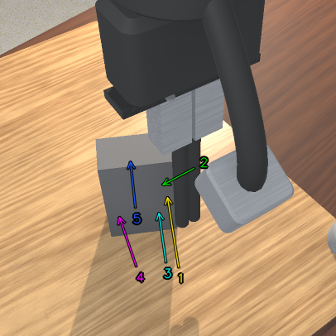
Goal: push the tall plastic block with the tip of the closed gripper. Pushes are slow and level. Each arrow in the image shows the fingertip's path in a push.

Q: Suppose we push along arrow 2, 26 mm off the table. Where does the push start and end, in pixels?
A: From (194, 168) to (163, 184)

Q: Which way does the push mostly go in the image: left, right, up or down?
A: left

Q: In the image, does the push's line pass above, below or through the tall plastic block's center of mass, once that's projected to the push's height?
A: Through it

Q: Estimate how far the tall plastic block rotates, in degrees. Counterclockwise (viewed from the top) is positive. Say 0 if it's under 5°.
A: 0
